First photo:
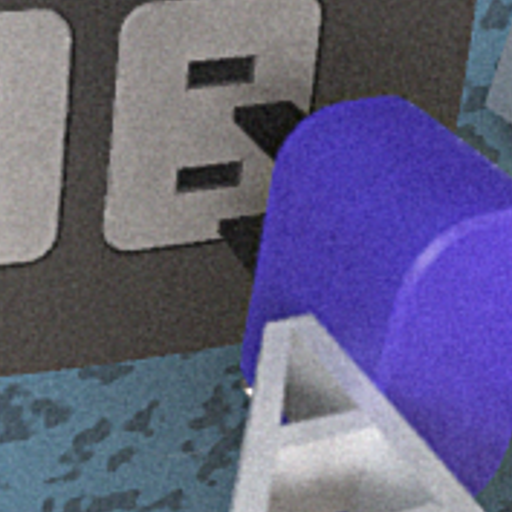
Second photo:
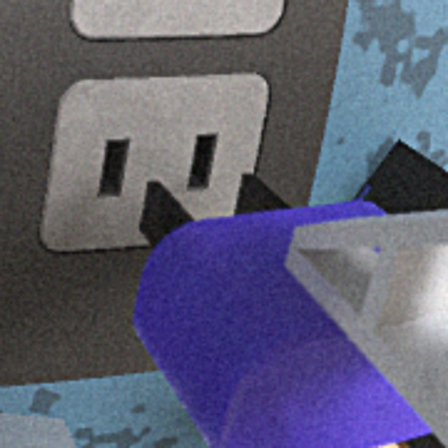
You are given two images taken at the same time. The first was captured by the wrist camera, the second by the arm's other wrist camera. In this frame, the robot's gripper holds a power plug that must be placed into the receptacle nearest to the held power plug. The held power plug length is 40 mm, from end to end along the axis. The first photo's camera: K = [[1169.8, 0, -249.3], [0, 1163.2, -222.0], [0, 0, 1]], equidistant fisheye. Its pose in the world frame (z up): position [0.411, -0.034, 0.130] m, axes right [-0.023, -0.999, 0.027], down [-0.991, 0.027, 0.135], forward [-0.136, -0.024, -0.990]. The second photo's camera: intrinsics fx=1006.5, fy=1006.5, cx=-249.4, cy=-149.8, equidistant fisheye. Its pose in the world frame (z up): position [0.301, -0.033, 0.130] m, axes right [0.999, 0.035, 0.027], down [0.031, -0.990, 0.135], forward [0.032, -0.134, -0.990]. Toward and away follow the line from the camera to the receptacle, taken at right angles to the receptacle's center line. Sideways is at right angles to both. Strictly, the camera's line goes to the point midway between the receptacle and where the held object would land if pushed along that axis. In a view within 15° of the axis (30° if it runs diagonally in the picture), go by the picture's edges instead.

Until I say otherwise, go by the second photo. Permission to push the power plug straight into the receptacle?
Yes. It's lined up and straight, so slide it straight in.
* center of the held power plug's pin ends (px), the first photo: x=252, y=165
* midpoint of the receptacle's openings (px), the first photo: x=215, y=125
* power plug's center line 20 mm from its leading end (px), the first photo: x=343, y=262
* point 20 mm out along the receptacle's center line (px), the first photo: x=295, y=209
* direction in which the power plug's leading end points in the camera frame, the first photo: [-0.03, -0.14, 0.99]
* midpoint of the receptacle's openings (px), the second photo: x=158, y=165
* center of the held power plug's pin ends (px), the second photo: x=195, y=199
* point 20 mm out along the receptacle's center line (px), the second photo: x=227, y=239
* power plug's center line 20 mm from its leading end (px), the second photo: x=273, y=283
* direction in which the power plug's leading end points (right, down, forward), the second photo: [-0.03, -0.14, 0.99]
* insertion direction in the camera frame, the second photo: [-0.03, -0.13, 0.99]
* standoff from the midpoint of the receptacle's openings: 10.6 mm
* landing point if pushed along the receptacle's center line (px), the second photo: x=161, y=163
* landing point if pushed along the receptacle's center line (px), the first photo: x=212, y=124

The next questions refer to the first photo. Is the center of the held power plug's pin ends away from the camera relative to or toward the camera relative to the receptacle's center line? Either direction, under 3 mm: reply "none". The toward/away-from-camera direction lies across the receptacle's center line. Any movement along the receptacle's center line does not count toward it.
none

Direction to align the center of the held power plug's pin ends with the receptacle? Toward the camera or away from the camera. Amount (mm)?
0.4 mm away
